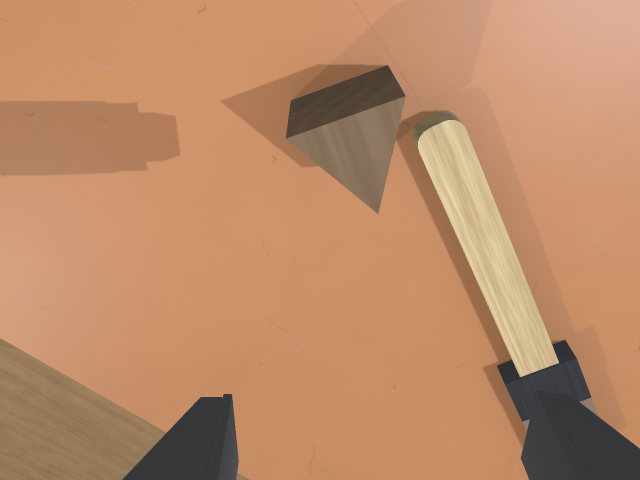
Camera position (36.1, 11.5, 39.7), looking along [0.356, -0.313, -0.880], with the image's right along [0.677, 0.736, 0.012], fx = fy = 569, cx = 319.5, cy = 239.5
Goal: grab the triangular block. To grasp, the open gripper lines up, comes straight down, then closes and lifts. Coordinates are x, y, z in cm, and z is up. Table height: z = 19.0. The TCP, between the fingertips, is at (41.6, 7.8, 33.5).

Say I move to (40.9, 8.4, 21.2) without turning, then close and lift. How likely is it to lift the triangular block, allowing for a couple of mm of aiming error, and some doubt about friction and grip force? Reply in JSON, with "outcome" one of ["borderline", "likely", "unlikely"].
{"outcome": "likely"}

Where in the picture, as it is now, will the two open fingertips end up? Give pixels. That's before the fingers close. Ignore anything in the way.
(276, 124) and (408, 124)

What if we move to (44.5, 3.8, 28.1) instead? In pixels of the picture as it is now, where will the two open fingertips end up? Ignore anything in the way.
(232, 405) and (392, 403)

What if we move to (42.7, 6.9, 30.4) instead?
(260, 366) and (469, 364)
